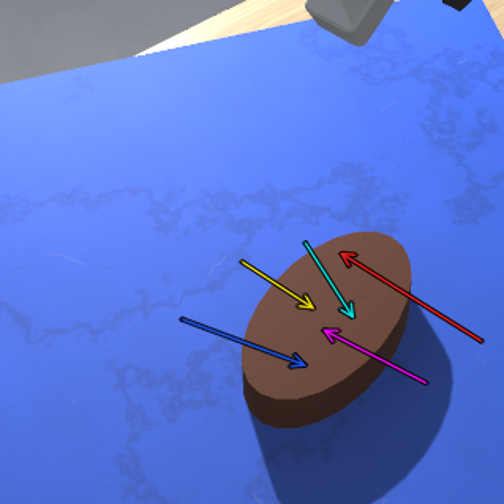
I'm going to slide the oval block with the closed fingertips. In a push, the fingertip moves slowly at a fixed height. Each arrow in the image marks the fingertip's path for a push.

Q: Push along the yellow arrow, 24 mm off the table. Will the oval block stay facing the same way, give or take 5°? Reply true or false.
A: true
